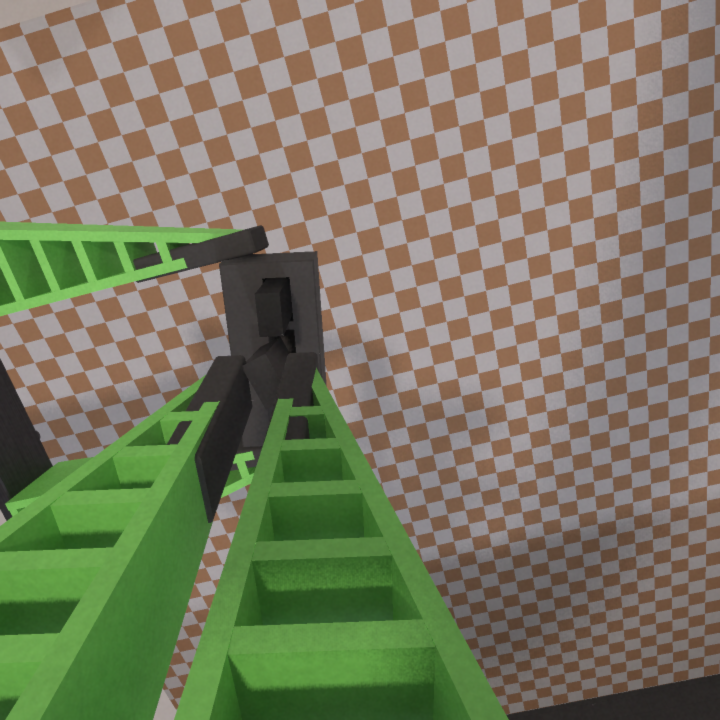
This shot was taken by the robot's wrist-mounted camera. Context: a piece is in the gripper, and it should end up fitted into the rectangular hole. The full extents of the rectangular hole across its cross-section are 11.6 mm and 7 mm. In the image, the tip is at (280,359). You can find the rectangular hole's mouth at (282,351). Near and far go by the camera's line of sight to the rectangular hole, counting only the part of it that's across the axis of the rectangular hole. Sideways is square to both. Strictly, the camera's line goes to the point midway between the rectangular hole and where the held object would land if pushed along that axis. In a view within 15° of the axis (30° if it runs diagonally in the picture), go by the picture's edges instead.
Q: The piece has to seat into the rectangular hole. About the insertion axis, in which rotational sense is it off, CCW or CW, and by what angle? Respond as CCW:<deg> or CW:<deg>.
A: CCW:24.8
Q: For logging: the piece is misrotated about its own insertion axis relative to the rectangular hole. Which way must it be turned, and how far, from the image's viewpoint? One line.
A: clockwise 24.8 degrees
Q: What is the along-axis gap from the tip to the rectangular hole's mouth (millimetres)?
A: 7.6
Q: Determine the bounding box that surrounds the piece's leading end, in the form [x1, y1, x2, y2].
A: [260, 336, 300, 381]
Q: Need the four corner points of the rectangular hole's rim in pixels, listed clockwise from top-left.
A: (267,330), (294,329), (297,370), (271,372)
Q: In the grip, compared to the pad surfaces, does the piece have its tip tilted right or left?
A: Left
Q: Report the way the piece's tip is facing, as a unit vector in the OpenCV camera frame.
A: [-0.04, -0.18, 0.98]
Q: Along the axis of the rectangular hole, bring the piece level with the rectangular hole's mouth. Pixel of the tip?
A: (284,349)
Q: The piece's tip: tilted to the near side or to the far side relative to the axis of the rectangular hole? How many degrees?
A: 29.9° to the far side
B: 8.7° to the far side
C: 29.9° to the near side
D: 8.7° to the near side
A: B
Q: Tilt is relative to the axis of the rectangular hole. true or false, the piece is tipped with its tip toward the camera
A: false
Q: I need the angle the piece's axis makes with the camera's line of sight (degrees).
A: 12.0
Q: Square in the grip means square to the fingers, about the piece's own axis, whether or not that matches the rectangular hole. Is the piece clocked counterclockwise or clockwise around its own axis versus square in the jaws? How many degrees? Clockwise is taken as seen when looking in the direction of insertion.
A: 25.0° counterclockwise
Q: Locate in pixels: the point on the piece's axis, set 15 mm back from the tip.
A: (272,371)
